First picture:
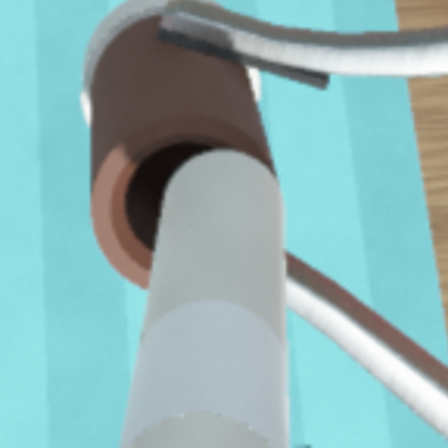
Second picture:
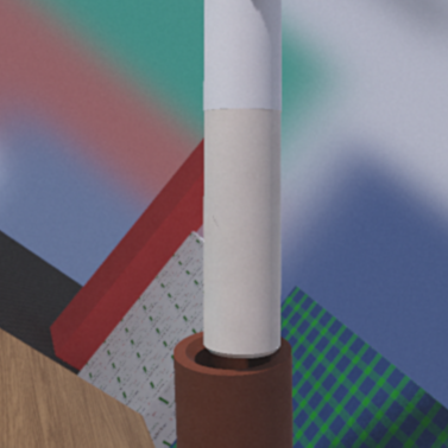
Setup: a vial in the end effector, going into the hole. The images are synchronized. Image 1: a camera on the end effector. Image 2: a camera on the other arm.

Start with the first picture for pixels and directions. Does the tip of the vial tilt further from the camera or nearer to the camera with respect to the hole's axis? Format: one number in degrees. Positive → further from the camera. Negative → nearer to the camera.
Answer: 4
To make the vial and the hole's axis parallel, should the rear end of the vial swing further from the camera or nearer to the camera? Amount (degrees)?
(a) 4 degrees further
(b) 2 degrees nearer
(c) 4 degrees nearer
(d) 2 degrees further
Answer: a
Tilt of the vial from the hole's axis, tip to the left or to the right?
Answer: Right
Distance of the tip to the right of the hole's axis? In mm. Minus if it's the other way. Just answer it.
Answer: 5.1
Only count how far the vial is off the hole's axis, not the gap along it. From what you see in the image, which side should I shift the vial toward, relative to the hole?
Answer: The left
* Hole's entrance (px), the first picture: [186, 207]
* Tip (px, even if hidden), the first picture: [224, 207]
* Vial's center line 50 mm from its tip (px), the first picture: [211, 367]
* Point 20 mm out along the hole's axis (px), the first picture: [195, 270]
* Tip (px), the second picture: [242, 347]
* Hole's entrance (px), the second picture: [232, 349]
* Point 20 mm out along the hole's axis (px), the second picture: [230, 263]
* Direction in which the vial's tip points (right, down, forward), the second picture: [0.00, 1.00, 0.01]
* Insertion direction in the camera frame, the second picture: [0.02, 0.99, 0.13]
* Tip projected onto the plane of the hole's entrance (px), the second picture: [242, 357]
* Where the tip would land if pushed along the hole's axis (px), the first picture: [222, 200]
